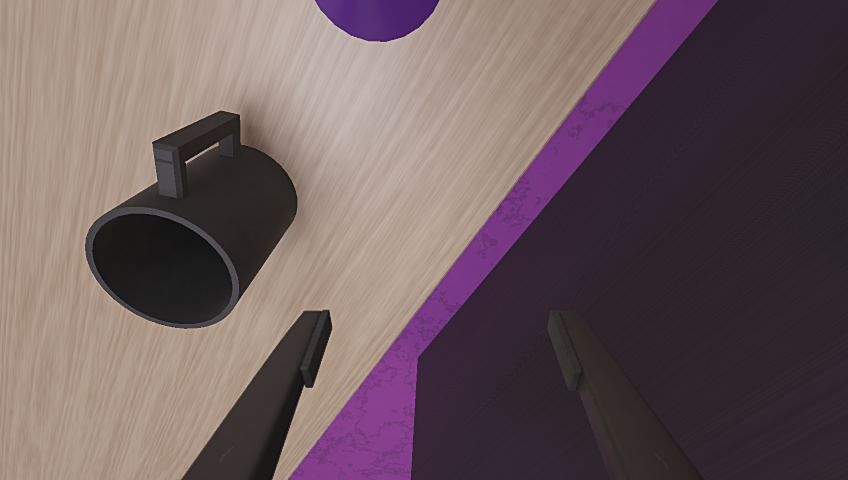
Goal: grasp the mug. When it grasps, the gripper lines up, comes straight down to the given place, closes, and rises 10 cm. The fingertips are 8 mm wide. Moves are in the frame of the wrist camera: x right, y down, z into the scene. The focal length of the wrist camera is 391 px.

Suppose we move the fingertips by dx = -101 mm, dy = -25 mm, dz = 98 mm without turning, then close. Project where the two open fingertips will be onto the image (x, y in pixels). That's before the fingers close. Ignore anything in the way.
(200, 242) and (322, 241)

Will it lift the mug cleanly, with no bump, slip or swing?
Yes

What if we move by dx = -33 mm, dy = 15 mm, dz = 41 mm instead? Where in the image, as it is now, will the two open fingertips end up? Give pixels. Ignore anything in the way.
(278, 333) and (443, 333)

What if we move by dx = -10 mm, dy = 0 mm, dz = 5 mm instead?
(307, 315) and (515, 315)

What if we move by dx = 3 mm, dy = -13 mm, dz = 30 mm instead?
(356, 272) and (532, 272)

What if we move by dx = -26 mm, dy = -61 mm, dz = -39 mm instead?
(186, 96) and (490, 90)
